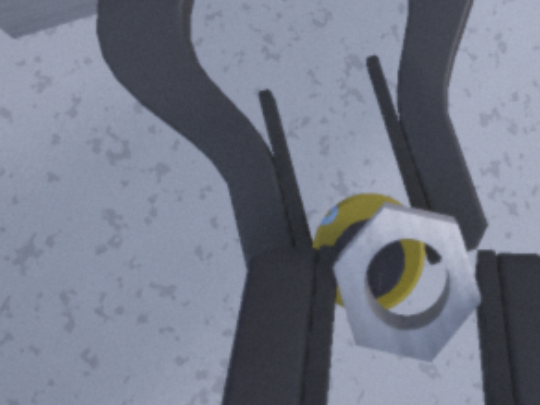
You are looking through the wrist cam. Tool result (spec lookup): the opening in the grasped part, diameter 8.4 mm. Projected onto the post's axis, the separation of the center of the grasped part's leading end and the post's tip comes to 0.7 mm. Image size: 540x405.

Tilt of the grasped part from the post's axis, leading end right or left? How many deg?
1.4° right
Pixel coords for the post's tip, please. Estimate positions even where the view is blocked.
(367, 260)
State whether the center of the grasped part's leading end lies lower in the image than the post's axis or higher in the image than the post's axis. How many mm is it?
1 mm lower
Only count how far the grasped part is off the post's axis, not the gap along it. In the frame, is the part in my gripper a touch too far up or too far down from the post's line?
down
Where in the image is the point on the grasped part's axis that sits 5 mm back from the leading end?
(407, 280)
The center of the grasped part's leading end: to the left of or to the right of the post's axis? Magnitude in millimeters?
4 mm right
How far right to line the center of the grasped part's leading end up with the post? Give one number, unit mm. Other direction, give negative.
-4
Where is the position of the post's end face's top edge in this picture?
(368, 221)
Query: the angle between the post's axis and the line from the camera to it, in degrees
3.1
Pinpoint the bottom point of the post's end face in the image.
(367, 299)
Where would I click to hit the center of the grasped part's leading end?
(406, 271)
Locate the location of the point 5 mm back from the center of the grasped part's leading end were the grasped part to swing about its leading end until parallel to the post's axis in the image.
(408, 275)
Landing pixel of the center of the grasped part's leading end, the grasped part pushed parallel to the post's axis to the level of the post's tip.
(406, 271)
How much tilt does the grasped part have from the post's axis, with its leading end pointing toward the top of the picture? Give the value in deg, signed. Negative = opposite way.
5.5
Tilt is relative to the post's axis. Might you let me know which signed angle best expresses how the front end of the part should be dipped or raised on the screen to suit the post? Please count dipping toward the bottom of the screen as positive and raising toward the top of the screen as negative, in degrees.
+5.5°
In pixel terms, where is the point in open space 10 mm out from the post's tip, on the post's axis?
(367, 266)
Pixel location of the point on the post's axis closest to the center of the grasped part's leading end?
(367, 260)
